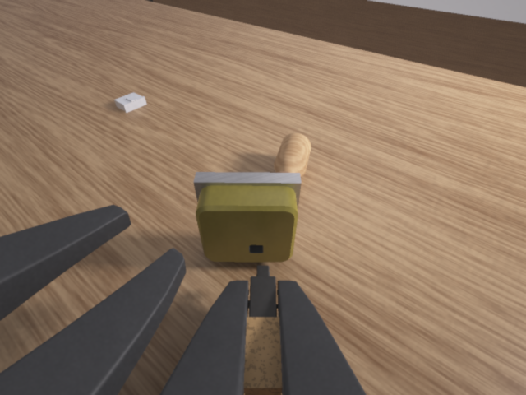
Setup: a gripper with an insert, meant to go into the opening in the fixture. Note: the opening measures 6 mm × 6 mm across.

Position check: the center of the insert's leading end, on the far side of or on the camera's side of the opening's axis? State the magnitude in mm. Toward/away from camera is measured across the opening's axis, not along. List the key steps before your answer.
Leading end at (263, 268), opening at (256, 249)
Gap along the axis ≈ 11.5 mm
Pushed straight in, it lands at (263, 246)
Its miss has a component of 2.5 px towards the camera
Scale that way ≈ 1.32 px/mm
Offset = 2.5 / 1.32 = 1.9 mm
Answer: Camera's side, 1.9 mm
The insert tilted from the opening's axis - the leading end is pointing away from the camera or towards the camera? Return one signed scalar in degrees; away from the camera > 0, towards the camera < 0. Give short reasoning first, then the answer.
Leading end at (263, 268)
30 mm back along its center line: (263, 340)
If it were straight, that would be at (263, 343)
The difference has a component of 2.0 px towards the camera
At about 1.08 px/mm, that's 2.0 / 1.08 = 1.9 mm
Its back end leans asin(1.9 / 30) = 4° that way, so its leading end points away from the camera
Answer: 4
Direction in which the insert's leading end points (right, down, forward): [0.00, -0.65, 0.76]
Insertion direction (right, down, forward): [0.00, -0.69, 0.72]
